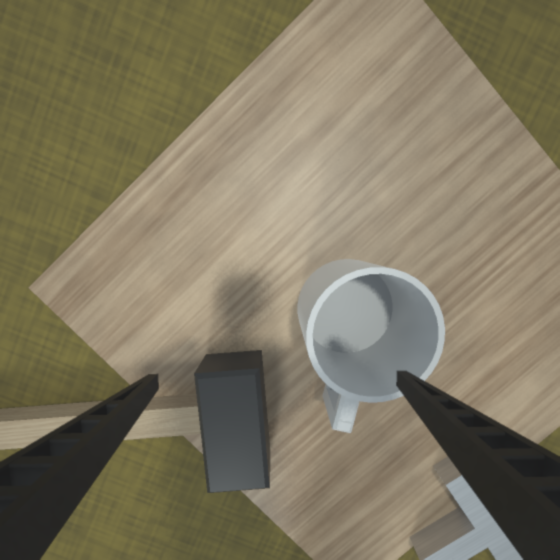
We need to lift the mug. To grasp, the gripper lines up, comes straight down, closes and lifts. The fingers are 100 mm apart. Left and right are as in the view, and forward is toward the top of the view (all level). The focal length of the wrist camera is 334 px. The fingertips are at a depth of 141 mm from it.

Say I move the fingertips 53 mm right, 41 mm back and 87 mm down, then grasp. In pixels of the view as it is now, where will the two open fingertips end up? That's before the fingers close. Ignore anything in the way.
(281, 385) and (425, 383)

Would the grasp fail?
No

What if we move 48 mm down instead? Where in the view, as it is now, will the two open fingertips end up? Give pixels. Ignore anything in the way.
(188, 345) and (365, 343)

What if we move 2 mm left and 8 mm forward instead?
(153, 363) and (392, 359)

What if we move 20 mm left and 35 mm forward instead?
(105, 298) and (351, 295)

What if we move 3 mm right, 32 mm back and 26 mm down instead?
(184, 421) and (380, 418)
